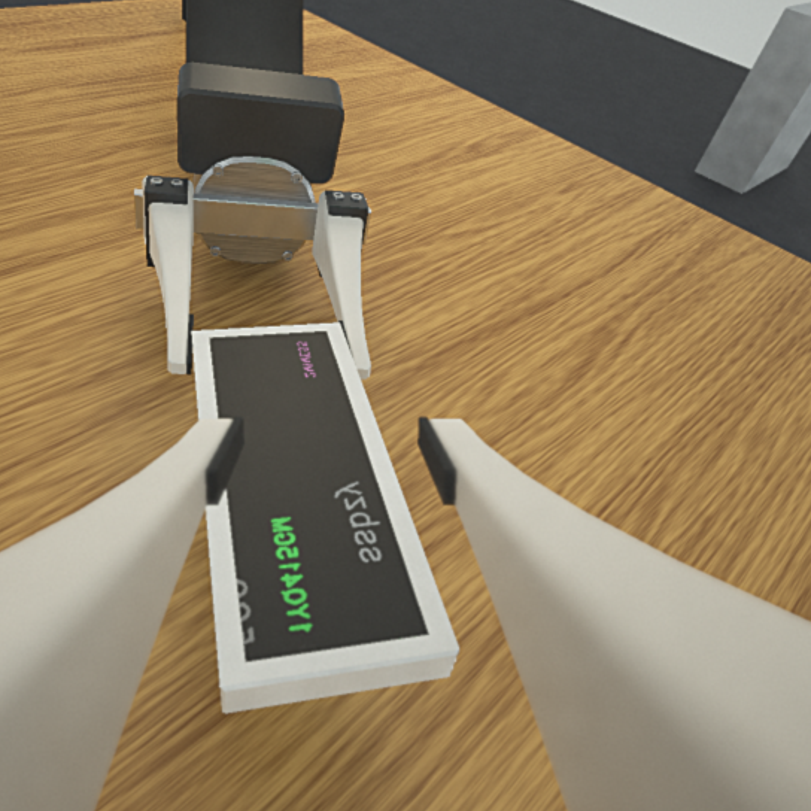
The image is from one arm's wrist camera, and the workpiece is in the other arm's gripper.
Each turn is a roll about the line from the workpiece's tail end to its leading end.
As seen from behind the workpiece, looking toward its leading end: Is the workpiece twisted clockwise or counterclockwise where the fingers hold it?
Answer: clockwise
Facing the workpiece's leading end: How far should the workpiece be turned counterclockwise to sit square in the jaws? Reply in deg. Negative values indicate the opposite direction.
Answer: -4
